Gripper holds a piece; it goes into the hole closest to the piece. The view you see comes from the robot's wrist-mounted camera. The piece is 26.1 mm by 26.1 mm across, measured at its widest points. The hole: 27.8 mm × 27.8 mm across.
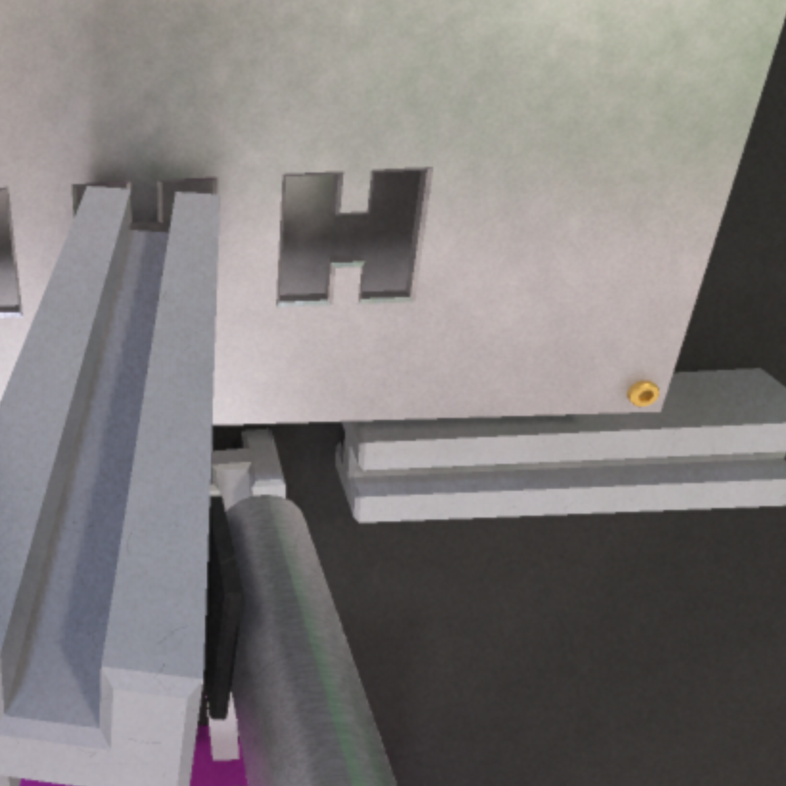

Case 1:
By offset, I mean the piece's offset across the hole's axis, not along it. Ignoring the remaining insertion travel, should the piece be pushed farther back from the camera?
Yes.
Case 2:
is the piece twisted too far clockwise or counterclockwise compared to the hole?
clockwise
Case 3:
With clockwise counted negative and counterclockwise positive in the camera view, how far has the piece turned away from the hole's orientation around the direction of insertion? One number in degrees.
-5°
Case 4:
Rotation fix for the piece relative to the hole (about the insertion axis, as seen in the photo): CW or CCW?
CCW
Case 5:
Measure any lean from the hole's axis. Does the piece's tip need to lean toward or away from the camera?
It needs to lean away from the camera.
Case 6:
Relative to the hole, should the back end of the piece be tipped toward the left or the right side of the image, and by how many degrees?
Toward the right side, 6 degrees
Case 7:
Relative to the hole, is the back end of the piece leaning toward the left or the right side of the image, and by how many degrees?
Toward the left side, 6 degrees
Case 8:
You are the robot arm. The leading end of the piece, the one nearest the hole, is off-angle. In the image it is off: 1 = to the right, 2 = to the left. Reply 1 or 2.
1
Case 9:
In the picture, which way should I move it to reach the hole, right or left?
left
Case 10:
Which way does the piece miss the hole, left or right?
right
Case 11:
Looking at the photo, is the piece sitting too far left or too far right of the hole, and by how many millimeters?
Too far right, 0.8 mm
